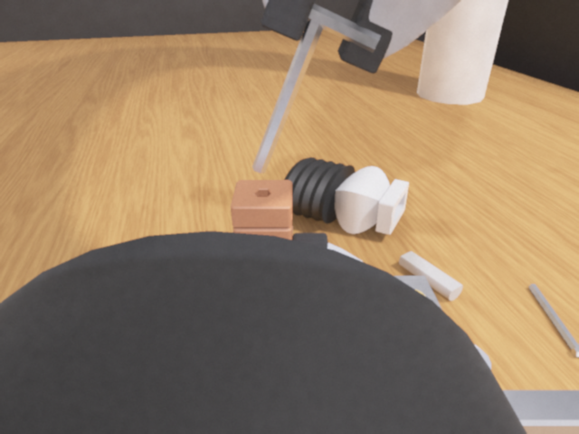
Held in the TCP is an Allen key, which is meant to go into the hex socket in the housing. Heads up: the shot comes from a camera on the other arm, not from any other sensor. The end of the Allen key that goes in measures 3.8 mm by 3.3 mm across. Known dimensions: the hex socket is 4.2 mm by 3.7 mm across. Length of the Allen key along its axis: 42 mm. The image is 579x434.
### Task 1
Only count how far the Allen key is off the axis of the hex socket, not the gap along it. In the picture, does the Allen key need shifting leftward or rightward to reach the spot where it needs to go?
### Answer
It needs shifting rightward.
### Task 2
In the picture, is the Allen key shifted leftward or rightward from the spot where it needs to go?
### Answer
It's shifted leftward.
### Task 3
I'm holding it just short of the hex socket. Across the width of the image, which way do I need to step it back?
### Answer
To the right.
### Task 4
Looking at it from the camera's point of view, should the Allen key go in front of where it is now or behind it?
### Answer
front
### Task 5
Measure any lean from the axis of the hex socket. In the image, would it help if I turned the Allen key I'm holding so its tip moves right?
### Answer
Yes
